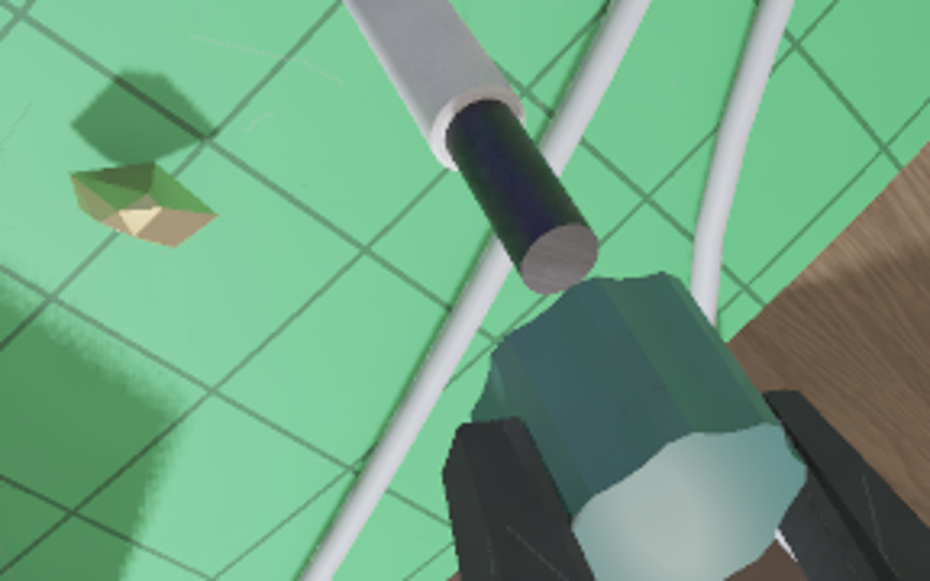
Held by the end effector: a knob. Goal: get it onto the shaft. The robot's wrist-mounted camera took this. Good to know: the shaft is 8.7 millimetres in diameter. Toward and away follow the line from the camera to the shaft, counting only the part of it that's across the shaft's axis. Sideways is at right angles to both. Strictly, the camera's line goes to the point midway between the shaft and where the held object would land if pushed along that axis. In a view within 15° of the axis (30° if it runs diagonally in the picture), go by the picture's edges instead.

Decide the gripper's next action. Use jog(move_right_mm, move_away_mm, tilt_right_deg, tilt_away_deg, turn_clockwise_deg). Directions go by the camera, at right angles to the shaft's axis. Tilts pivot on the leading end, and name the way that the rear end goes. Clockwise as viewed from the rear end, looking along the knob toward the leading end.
jog(3.0, -3.0, -1, -1, 0)
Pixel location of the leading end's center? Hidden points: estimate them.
(590, 372)
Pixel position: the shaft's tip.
(560, 260)
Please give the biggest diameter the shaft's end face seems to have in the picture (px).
87
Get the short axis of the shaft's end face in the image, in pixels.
59
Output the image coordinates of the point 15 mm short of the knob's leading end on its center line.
(653, 483)
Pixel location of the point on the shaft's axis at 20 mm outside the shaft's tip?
(640, 394)
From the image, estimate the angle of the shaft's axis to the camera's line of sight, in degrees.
46
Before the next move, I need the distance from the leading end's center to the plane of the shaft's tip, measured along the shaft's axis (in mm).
12.1
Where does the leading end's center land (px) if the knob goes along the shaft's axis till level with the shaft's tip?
(545, 294)
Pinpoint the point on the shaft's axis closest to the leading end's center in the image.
(607, 338)
